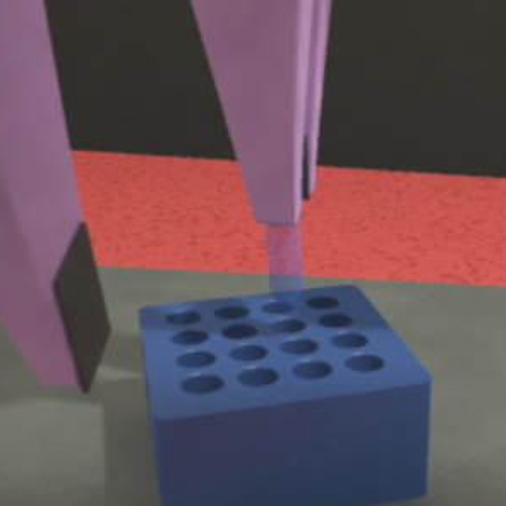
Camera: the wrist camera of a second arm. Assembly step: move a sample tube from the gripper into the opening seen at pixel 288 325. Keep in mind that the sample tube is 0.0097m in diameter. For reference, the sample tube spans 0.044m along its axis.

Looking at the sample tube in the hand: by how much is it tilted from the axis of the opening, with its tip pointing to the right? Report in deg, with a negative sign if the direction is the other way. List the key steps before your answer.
Tip at [288, 313]
20 mm back along its center line: [283, 252]
If it were straight, that would be at [287, 250]
The difference has a component of 3.5 px to the left
At about 3.44 px/mm, that's 3.5 / 3.44 = 1.0 mm
Its tail end leans asin(1.0 / 20) = 3° that way, so its tip points to the right
=> 3

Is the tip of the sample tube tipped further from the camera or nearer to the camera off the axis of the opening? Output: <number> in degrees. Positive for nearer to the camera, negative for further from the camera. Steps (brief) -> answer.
If it were straight, the sample tube would be seen about 66° from end-on
It's seen about 63° from end-on
Its tail end leans 66 - 63 = 3° nearer to the camera, so its tip points further from the camera
=> -3

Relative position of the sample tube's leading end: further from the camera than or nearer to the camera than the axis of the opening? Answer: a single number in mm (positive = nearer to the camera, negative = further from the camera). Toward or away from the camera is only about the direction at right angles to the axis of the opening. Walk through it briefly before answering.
Tip at [288, 313], opening at [288, 325]
Gap along the axis ≈ 8.7 mm
Pushed straight in, it lands at [289, 339]
Its miss has a component of 14.7 px nearer to the camera
Scale that way ≈ 1.36 px/mm
Offset = 14.7 / 1.36 = 10.8 mm
=> 10.8

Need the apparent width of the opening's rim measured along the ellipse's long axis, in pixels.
36 px

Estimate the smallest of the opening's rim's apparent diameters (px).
15 px

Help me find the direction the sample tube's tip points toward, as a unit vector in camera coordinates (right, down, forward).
[0.05, 0.91, 0.42]

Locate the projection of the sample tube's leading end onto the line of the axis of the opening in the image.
[287, 299]
